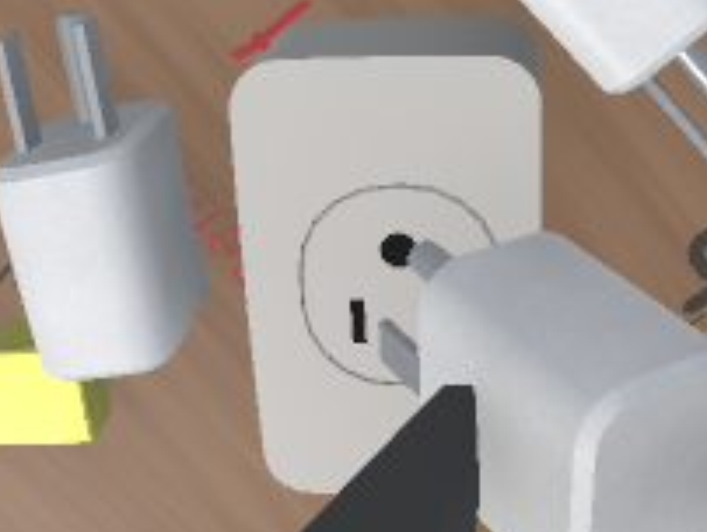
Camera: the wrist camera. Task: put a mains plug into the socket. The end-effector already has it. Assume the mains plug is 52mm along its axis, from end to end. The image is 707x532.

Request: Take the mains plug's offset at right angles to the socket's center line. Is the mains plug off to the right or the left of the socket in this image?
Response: The right

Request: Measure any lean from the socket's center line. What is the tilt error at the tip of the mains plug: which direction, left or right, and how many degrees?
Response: Left, 34.8°

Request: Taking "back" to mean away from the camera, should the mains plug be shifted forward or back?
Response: back
